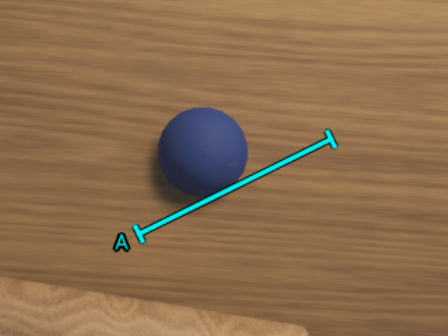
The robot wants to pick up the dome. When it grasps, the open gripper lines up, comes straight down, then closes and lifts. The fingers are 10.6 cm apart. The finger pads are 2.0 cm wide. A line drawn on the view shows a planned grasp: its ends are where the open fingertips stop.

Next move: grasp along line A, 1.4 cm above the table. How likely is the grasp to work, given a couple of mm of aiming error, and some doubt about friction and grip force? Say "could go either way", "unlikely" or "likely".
unlikely
